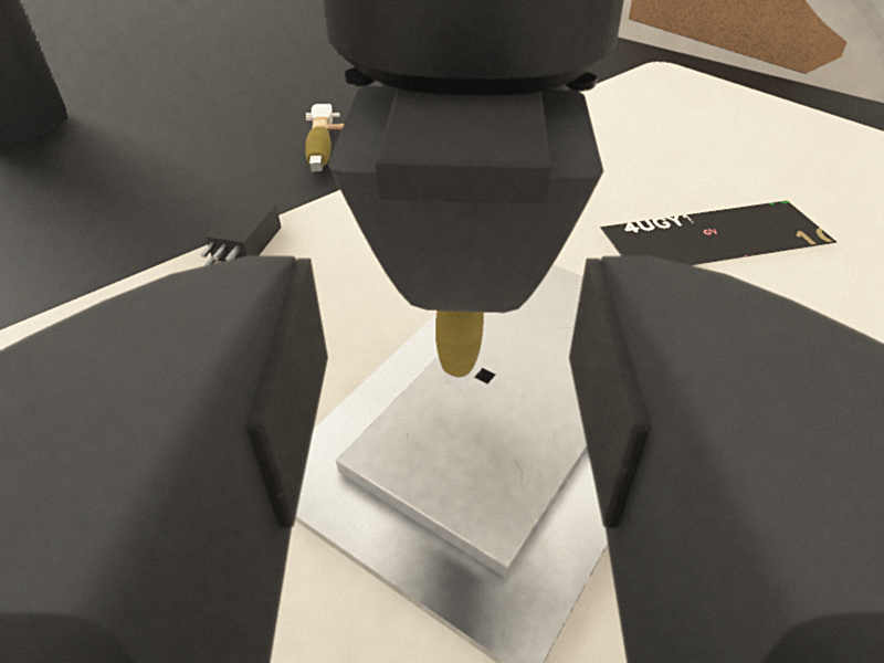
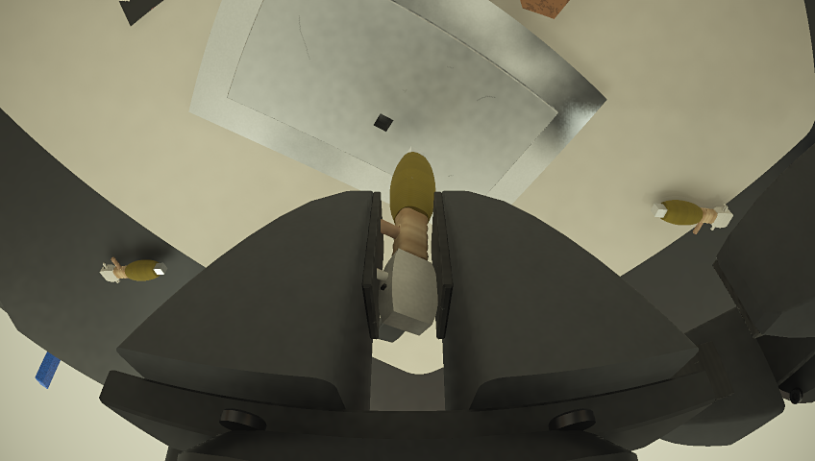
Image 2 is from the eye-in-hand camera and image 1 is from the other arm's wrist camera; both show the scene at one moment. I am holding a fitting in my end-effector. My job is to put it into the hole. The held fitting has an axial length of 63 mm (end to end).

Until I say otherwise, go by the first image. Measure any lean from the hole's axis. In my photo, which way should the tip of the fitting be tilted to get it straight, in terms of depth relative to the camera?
Away from the camera

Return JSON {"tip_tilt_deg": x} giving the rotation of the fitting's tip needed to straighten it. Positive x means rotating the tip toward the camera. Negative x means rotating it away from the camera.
{"tip_tilt_deg": -2}

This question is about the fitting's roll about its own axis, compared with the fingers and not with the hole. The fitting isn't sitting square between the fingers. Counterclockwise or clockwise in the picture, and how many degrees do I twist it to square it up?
Counterclockwise, 30°

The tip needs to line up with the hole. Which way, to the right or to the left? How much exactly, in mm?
Right, 8 mm

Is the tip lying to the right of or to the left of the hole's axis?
Left

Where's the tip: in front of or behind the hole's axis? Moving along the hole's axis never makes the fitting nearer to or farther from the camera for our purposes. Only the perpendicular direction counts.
In front

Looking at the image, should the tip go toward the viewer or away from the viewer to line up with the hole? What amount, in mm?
Away, 10 mm
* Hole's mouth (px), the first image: [485, 375]
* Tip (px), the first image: [457, 382]
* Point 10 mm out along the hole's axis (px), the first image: [486, 351]
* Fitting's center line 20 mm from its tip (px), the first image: [459, 326]
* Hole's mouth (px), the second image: [383, 122]
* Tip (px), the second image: [414, 154]
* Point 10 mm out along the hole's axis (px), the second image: [381, 136]
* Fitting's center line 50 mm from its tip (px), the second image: [409, 272]
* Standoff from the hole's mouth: 8 mm
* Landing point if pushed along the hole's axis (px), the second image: [413, 143]
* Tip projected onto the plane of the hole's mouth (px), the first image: [457, 400]
